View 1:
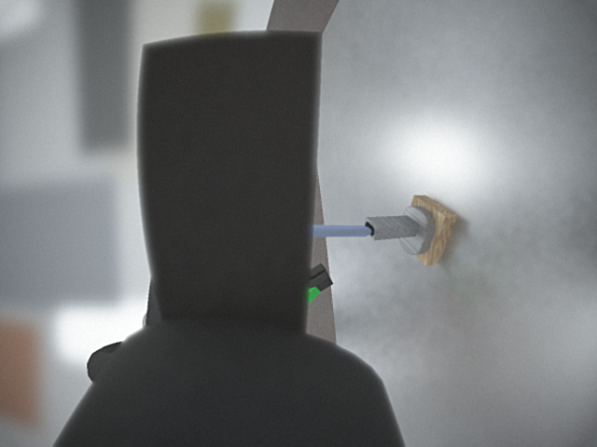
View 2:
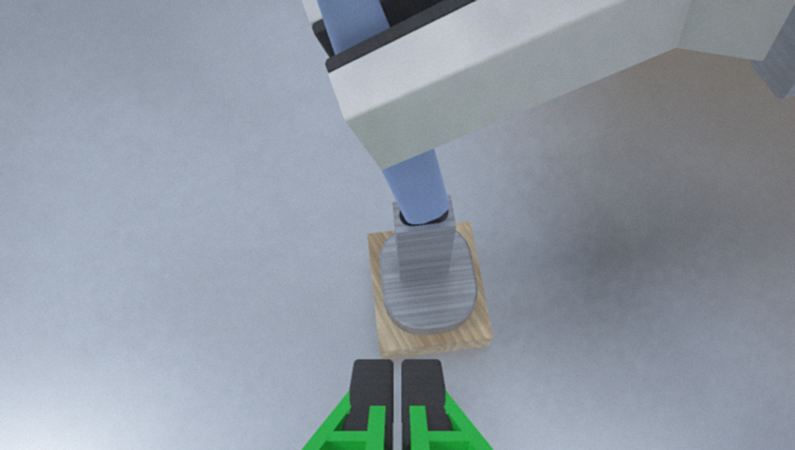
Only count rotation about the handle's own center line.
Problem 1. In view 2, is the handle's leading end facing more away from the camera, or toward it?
away
